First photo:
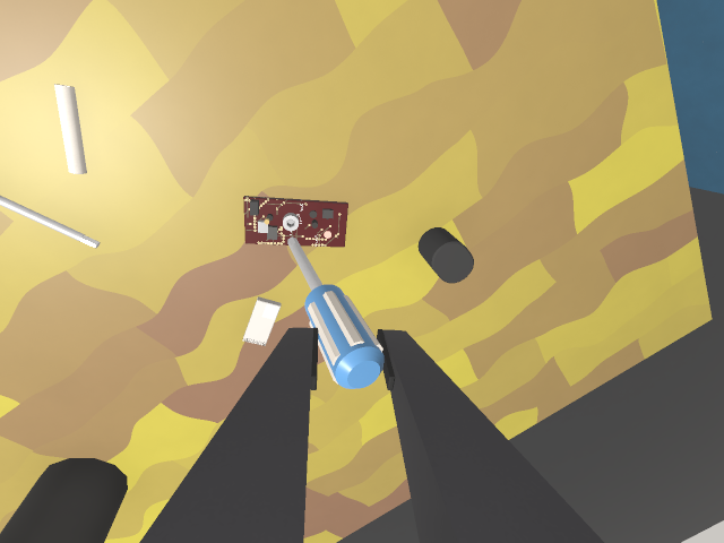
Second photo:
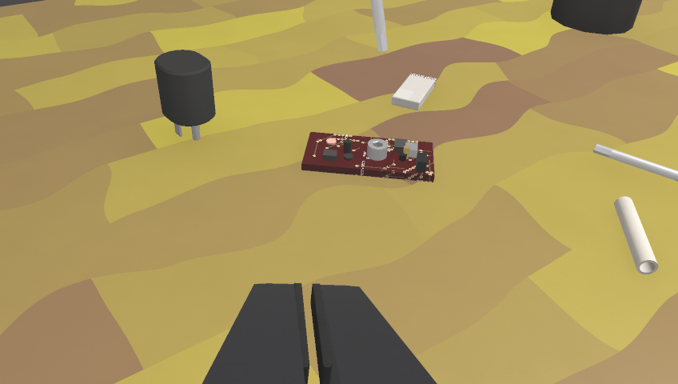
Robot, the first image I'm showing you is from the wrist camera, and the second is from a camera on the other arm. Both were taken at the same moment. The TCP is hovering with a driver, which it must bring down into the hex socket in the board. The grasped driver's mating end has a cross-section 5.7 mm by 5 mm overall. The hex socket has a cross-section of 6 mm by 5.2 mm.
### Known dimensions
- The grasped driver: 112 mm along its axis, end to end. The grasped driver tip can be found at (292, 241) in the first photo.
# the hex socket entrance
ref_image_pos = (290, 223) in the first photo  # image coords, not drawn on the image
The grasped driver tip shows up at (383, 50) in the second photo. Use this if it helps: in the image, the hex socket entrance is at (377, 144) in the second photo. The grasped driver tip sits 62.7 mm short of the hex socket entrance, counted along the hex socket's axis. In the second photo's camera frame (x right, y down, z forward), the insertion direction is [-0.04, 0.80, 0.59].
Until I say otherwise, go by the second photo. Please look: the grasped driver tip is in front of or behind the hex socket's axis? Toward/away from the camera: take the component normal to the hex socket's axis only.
in front
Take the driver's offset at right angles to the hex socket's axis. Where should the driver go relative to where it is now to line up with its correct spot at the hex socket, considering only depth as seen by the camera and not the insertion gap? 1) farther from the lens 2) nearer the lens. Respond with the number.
1
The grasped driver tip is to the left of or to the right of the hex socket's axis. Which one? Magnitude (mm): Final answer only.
2 mm left
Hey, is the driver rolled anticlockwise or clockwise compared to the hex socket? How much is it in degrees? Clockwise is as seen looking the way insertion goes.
Hard to tell from this view: probably between 21 degrees clockwise and 16 degrees anticlockwise. I'd look again from closer, or from another side.
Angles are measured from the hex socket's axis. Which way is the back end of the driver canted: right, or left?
It's canted left.
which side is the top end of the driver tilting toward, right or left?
left
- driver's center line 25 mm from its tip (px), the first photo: (301, 259)
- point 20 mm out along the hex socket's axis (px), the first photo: (290, 232)
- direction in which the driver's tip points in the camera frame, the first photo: [-0.38, -0.44, 0.81]
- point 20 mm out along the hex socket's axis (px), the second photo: (380, 114)
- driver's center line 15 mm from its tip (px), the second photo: (379, 21)
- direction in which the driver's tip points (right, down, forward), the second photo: [0.17, 0.82, 0.55]
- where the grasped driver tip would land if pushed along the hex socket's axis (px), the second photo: (373, 152)
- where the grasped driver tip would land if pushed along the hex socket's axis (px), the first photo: (293, 211)
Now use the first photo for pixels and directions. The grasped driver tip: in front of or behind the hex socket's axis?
in front
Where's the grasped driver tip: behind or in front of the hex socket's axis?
in front
